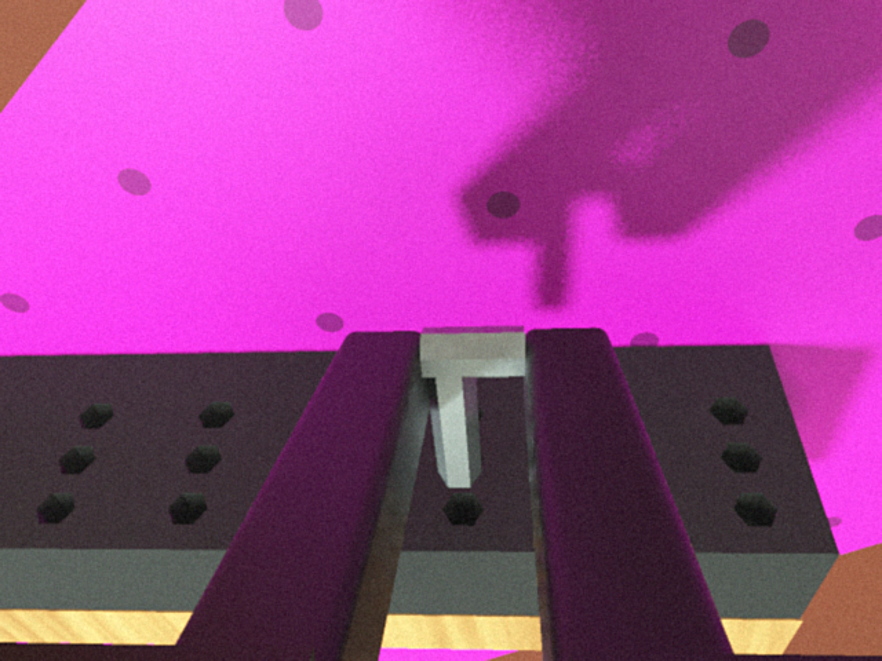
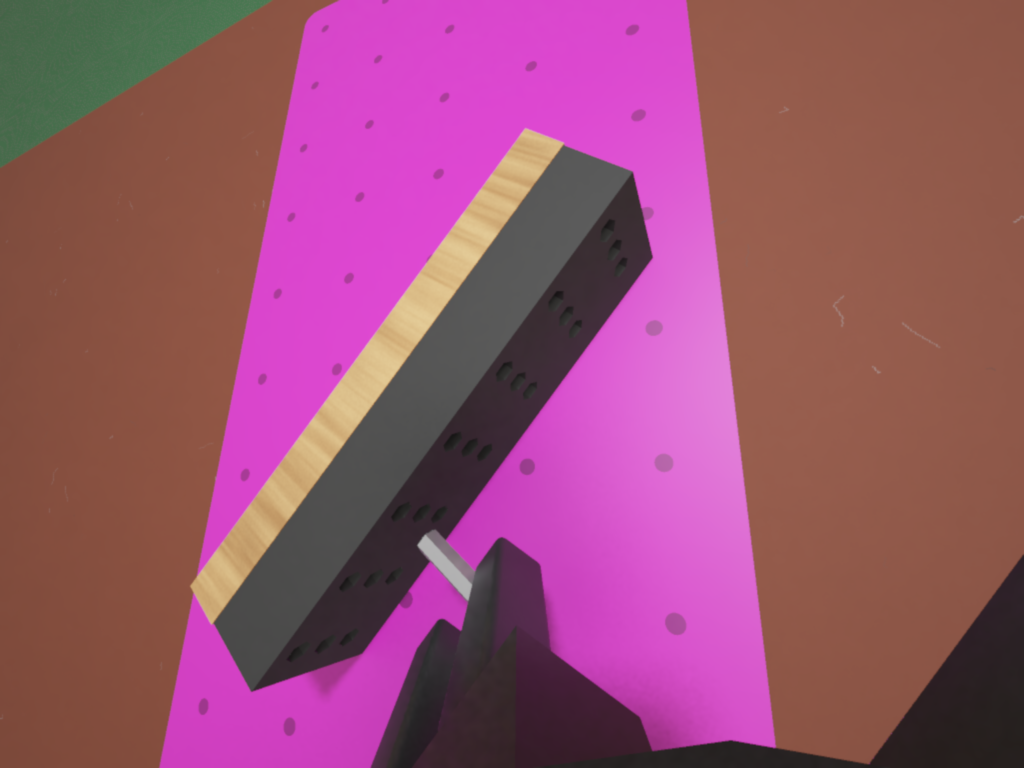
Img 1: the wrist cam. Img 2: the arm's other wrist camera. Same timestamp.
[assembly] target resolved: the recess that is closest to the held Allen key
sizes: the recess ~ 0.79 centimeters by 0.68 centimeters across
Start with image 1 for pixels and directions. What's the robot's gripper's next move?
It's lined up and straight, so slide it straight in.
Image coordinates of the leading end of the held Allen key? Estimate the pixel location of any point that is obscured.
(459, 472)
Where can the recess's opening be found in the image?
(463, 509)
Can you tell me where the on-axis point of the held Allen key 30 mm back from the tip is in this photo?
(449, 357)
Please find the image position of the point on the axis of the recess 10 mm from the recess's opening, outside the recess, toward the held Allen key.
(460, 479)
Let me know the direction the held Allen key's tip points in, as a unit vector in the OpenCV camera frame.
[0.07, 0.69, 0.72]
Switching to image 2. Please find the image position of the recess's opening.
(401, 511)
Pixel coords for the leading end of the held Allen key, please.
(426, 538)
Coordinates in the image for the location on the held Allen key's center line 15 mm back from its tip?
(460, 575)
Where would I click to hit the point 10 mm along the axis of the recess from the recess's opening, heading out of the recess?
(422, 534)
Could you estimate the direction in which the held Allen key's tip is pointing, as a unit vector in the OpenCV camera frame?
[-0.71, -0.52, 0.47]
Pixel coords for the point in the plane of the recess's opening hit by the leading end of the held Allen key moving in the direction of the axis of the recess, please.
(401, 511)
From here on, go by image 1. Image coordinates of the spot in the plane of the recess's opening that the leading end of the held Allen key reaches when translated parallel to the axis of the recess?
(463, 509)
